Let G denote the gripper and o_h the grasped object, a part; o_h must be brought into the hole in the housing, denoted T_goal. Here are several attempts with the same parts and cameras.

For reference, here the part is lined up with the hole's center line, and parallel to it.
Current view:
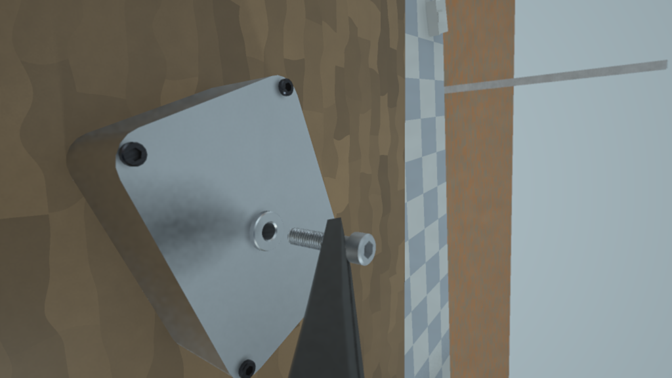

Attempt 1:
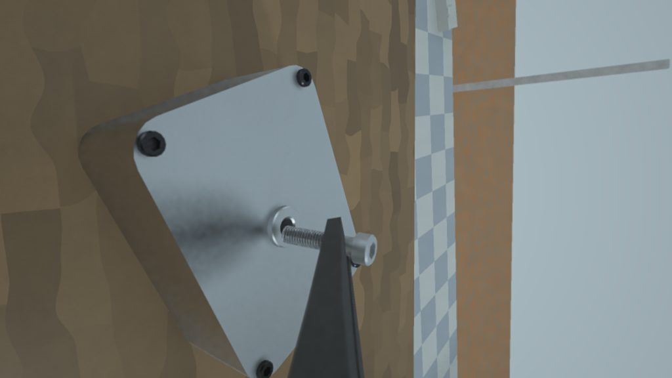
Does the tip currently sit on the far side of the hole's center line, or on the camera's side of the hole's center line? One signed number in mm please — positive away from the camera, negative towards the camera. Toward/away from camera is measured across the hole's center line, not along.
-4.0

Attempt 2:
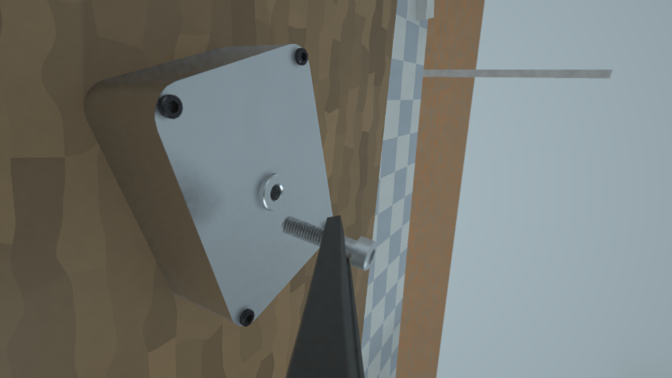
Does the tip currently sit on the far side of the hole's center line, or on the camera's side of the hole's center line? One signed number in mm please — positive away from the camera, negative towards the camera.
-12.8

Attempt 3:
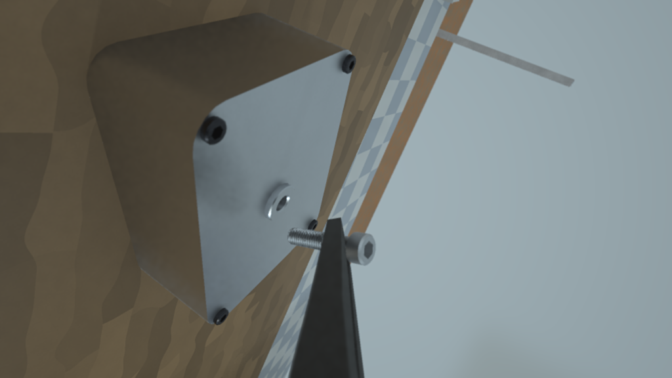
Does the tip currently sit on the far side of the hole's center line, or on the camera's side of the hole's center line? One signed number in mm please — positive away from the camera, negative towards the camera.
-2.2

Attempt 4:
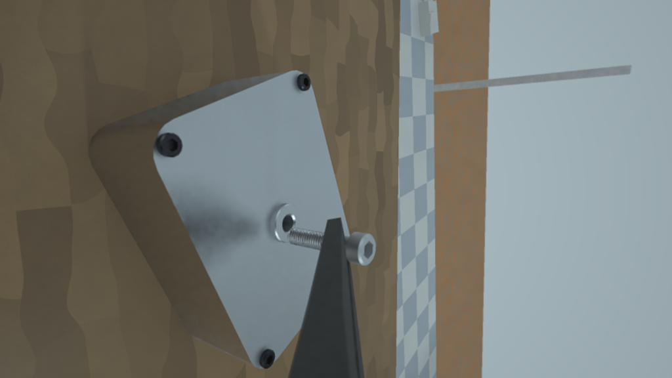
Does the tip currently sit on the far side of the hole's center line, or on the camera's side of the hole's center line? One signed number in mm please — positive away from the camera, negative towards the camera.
-5.9

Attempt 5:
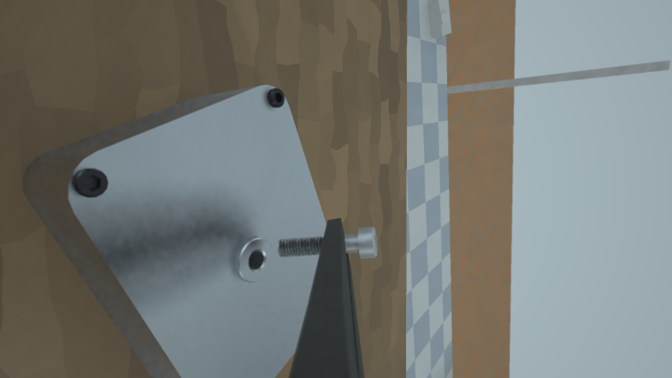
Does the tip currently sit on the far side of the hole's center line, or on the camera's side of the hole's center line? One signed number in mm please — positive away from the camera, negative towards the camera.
+1.8

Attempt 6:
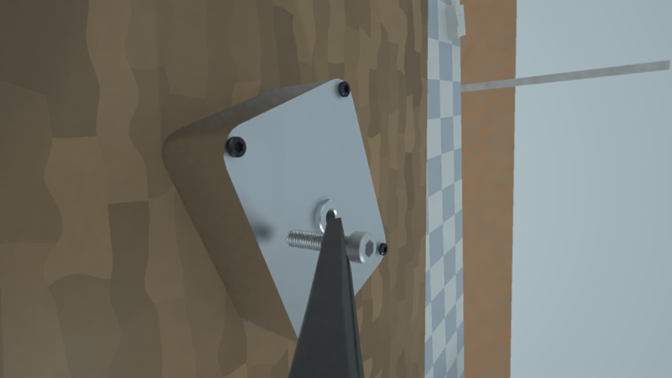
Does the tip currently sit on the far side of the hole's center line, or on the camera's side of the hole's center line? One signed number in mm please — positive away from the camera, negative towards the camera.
-25.4

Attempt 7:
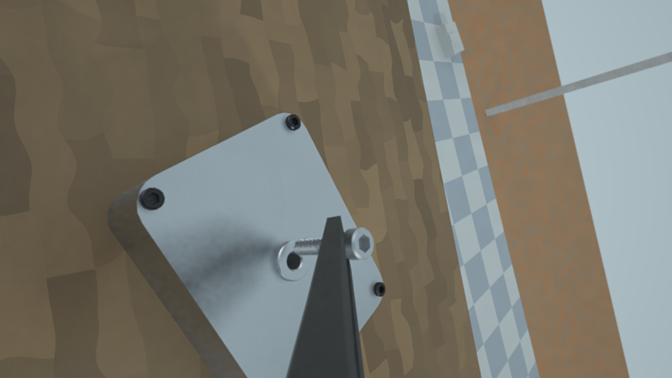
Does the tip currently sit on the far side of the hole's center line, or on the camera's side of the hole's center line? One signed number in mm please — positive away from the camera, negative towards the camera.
-2.8
